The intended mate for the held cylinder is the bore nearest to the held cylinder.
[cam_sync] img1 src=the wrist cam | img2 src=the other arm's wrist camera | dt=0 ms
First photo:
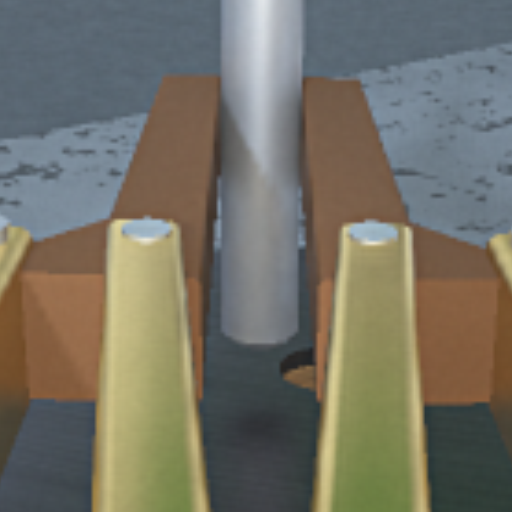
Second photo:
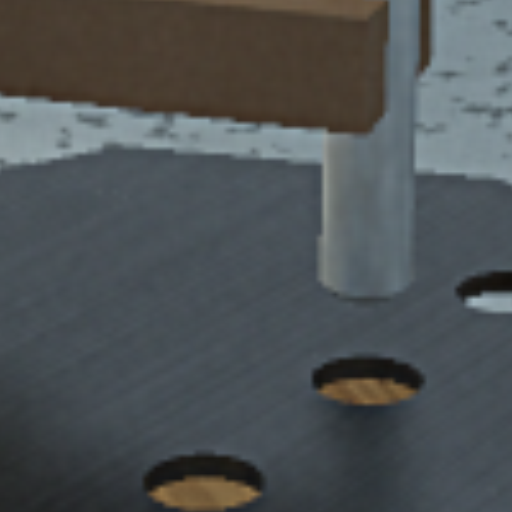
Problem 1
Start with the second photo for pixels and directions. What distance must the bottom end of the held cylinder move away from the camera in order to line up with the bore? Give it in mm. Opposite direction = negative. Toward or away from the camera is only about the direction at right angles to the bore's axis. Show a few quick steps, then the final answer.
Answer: The second photo: bottom at (365, 291), bore at (367, 379)
The first photo: bottom at (259, 336), bore at (325, 368)
Let g be the gap along the axis, d the offset away from the second photo's camera, and s the offset to the right in the second photo
s ≈ -0.6 mm
In the second photo it looks 10.3 mm out along the axis: 0.91 g + 0.42 d = 10.3
In the first photo it looks -9.1 mm across the axis (right is positive): -0.94 d - 0.33 s = -9.1
Solving: g = 6.8 mm, d = 9.9 mm
Final answer: -9.9

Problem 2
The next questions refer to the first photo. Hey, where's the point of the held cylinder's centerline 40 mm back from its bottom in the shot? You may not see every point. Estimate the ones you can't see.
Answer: (261, 60)

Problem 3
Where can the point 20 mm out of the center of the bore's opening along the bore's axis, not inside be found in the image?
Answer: (327, 241)

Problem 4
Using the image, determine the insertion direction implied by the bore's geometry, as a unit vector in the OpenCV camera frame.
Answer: [-0.05, 0.98, 0.20]

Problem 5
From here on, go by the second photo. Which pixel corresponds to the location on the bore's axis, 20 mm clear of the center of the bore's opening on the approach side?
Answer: (372, 216)

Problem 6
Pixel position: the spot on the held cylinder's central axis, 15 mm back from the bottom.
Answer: (368, 169)

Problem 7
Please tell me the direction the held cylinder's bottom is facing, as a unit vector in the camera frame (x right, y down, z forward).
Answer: [-0.01, 0.86, 0.52]

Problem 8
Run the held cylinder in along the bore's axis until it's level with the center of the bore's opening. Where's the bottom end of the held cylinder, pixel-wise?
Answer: (364, 344)

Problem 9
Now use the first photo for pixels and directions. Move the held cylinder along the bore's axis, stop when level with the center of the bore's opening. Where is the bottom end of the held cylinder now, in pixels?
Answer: (259, 379)
